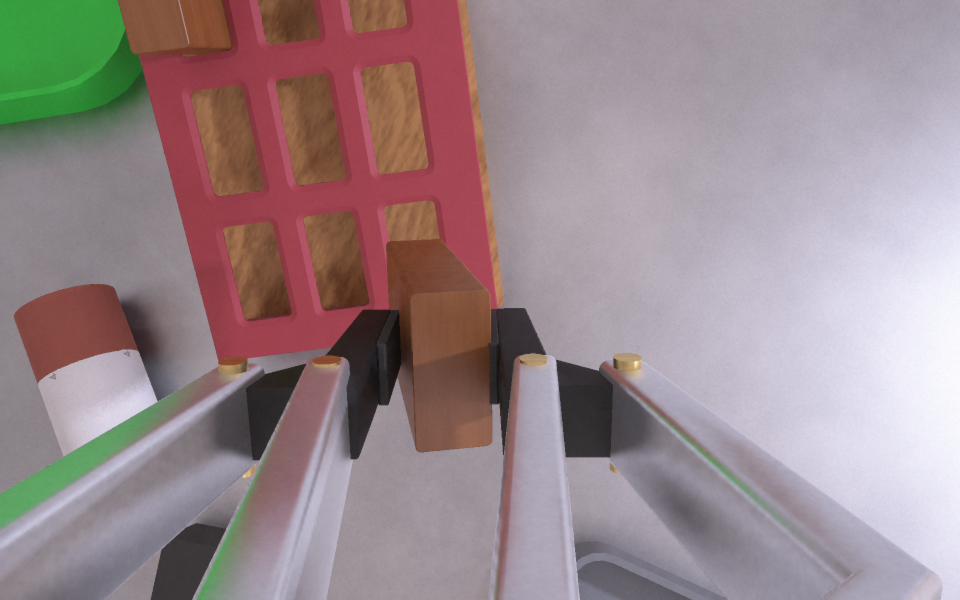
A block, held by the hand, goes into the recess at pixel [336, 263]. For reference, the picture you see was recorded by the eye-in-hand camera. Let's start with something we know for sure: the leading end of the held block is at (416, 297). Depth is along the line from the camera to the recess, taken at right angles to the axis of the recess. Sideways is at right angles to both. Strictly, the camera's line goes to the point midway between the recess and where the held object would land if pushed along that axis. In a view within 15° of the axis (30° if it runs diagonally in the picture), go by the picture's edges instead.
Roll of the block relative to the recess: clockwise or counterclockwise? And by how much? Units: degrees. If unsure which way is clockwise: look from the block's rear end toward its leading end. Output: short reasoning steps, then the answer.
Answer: Across its leading end, its midline runs from (388, 299) to (444, 295)
Matched to the recess, that would run from (388, 302) to (444, 292)
So it's rolled about 7° clockwise
=> clockwise, 7 deg
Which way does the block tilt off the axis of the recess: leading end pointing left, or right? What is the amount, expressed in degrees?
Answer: left, 7 deg
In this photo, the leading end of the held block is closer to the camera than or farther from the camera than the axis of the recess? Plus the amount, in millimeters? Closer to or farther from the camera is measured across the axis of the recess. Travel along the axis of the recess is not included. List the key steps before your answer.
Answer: Leading end at (416, 297), recess at (336, 263)
Gap along the axis ≈ 43.8 mm
Pushed straight in, it lands at (425, 255)
Its miss has a component of 40.9 px closer to the camera
Scale that way ≈ 2.98 px/mm
Offset = 40.9 / 2.98 = 13.7 mm
=> closer, 13.7 mm
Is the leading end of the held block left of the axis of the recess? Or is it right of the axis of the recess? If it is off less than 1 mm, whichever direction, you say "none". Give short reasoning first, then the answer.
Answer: Leading end at (416, 297), recess at (336, 263)
Gap along the axis ≈ 43.8 mm
Pushed straight in, it lands at (425, 255)
Its miss has a component of 79.1 px right
Scale that way ≈ 3.14 px/mm
Offset = 79.1 / 3.14 = 25.2 mm
=> right
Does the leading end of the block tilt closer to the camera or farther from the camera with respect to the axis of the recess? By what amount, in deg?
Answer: farther, 8 deg
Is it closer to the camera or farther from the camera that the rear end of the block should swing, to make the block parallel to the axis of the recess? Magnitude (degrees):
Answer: farther, 8 deg
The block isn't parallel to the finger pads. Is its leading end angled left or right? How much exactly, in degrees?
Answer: left, 11 deg
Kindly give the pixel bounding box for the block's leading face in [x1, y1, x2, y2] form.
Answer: [385, 238, 446, 355]
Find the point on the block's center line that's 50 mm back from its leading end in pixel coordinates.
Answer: (443, 353)
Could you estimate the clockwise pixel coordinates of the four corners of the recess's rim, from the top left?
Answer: (301, 217), (352, 210), (369, 306), (321, 313)
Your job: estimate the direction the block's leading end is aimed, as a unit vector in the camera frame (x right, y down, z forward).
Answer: [-0.19, -0.23, 0.95]
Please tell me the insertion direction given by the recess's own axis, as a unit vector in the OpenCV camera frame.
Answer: [-0.02, -0.31, 0.95]
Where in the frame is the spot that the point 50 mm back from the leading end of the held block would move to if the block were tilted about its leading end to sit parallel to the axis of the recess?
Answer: (401, 373)
